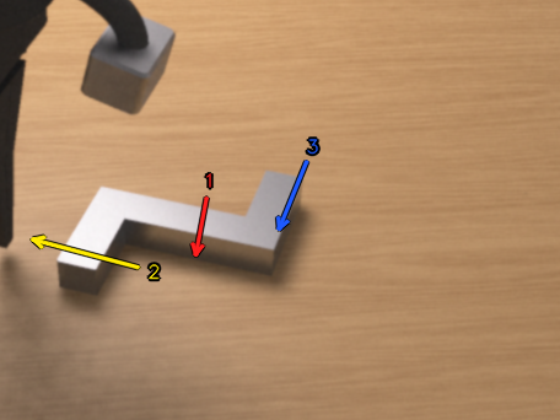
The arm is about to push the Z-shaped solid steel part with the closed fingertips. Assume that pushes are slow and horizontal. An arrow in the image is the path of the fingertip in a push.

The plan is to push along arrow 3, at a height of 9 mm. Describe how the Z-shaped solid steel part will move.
It slides, and turns clockwise by about 20° (seen from above).
